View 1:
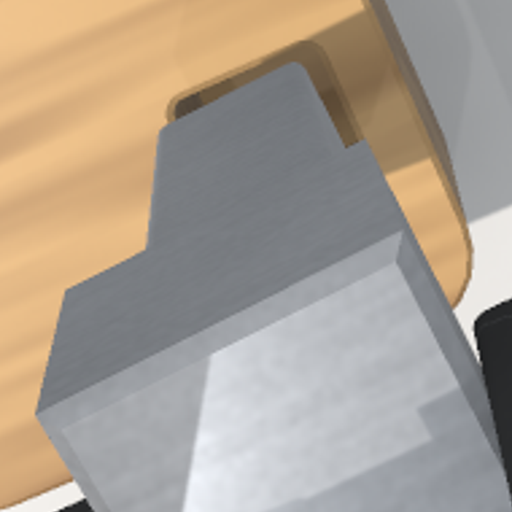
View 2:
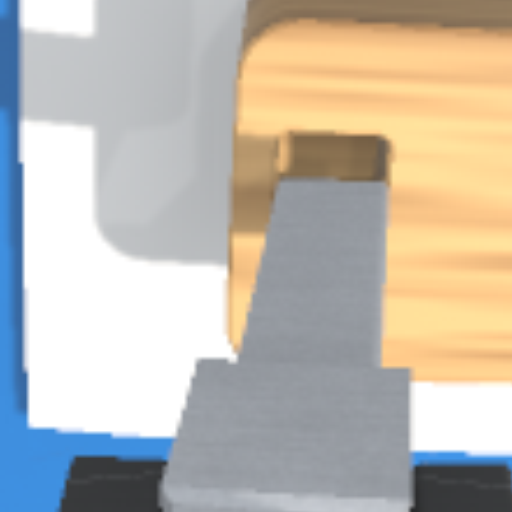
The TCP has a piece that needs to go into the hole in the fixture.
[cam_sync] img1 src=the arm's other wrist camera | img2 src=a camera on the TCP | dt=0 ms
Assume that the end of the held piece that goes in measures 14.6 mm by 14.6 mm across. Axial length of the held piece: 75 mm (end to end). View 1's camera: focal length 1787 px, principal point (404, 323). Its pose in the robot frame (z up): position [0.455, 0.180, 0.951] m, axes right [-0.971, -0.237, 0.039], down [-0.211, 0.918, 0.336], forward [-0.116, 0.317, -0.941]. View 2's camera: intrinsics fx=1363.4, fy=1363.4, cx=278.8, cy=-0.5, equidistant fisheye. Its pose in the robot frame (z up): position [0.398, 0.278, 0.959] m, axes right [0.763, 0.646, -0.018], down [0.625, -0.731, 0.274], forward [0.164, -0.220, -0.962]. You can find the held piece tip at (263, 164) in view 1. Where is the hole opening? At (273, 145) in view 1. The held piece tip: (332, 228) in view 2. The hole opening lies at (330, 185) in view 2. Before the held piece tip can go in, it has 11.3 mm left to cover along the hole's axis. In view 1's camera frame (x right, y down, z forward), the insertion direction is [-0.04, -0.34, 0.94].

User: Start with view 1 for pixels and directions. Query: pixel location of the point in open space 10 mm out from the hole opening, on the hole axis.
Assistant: (270, 172)

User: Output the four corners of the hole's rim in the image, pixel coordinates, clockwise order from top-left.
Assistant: (167, 106), (313, 42), (377, 184), (235, 245)

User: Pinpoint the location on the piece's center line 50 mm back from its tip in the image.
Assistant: (289, 341)

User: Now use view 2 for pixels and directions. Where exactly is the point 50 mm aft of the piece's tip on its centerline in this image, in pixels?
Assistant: (304, 437)

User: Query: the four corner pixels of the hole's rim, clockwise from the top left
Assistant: (279, 132), (389, 138), (380, 237), (273, 231)

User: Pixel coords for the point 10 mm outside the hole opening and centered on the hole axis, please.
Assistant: (332, 215)

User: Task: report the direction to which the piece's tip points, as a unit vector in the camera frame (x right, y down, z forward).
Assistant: [0.09, -0.27, 0.96]

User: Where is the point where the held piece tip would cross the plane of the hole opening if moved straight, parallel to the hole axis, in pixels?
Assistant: (330, 193)

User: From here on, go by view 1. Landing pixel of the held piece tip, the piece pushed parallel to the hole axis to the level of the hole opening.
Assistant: (267, 134)

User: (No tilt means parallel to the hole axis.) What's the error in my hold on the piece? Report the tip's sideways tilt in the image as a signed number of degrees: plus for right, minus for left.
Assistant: -4°

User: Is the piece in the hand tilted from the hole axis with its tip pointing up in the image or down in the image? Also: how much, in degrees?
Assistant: Down, 1°

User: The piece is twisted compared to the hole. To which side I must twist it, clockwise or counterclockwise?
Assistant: Clockwise

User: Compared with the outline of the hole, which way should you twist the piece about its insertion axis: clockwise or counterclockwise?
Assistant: Twist it clockwise.

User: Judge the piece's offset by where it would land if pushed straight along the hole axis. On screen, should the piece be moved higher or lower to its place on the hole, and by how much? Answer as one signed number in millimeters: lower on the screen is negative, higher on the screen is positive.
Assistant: -1.1 mm
